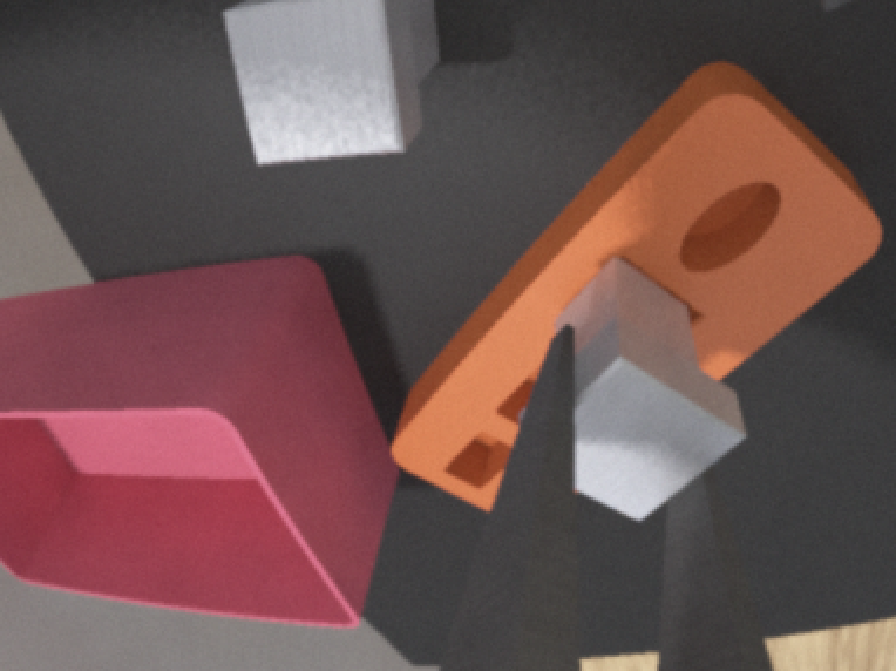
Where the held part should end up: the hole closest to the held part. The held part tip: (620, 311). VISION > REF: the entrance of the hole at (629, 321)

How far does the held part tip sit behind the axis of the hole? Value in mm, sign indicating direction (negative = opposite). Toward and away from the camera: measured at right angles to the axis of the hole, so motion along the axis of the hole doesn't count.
-5.1
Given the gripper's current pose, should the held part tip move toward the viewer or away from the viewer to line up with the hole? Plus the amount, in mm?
Away, 5.1 mm
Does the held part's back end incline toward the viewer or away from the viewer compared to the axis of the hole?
Toward
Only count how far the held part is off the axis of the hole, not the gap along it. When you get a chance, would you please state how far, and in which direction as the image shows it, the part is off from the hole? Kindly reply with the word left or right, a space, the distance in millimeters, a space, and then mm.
left 2.4 mm
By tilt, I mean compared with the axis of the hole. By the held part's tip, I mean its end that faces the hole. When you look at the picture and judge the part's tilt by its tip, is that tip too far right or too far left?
The tip is too far left.
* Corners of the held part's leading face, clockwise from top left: (615, 258), (681, 305), (625, 359), (559, 317)
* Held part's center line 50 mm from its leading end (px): (630, 441)
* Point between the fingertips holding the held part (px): (626, 370)
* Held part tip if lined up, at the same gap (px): (629, 325)
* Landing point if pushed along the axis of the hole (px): (620, 306)
